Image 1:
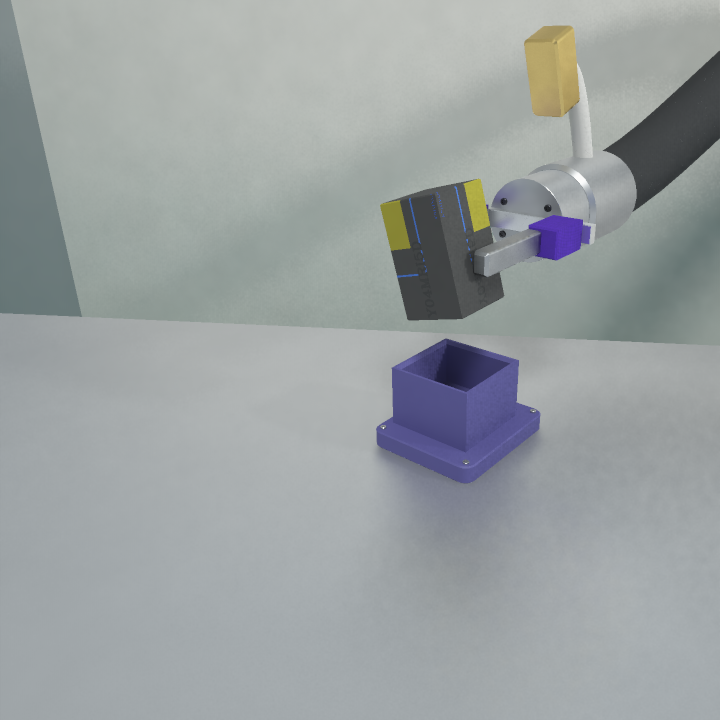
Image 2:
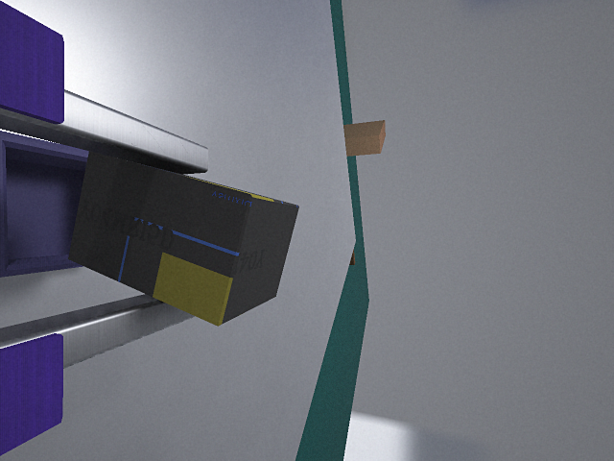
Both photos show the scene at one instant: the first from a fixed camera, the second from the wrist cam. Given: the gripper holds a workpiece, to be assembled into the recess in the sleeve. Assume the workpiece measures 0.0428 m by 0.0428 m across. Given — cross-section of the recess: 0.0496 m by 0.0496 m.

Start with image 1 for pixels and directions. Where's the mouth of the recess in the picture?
[455, 363]

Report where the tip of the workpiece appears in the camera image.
[456, 309]

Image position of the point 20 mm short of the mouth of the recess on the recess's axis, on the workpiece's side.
[456, 334]

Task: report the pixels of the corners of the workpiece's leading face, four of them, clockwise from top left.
[409, 320], [450, 300], [503, 297], [462, 319]

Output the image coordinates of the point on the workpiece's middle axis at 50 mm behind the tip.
[438, 228]

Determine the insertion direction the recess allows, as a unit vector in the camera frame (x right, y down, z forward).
[0.04, 0.90, 0.43]

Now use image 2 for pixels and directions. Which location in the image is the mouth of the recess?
[73, 208]

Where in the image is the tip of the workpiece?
[127, 209]

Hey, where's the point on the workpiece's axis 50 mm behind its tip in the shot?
[217, 239]

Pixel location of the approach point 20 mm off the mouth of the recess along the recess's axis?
[102, 208]

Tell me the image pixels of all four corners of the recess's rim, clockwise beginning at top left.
[8, 146], [119, 167], [121, 254], [11, 265]

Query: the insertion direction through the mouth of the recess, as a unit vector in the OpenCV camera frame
[-0.94, 0.00, 0.33]

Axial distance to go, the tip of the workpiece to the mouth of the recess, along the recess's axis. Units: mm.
37 mm

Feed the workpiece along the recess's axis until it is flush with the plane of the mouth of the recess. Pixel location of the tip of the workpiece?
[72, 210]

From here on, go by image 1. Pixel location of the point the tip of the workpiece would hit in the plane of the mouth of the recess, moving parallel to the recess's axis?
[455, 363]

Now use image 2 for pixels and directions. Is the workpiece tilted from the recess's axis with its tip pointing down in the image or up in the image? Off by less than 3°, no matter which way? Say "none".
up

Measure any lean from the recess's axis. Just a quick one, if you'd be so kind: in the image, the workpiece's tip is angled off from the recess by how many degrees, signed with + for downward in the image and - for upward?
-15°

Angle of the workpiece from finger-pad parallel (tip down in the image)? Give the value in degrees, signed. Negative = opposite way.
-15

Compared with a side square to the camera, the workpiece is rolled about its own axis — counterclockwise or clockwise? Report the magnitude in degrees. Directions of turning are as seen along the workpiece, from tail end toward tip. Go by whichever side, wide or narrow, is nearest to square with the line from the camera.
counterclockwise, 13°

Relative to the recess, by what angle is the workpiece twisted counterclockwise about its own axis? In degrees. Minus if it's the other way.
-1

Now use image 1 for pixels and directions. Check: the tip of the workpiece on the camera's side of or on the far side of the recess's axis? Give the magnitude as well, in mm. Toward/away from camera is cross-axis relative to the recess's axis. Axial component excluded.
far side, 1 mm

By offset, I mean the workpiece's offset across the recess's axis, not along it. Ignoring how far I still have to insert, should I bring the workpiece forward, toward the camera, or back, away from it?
I should bring it forward.
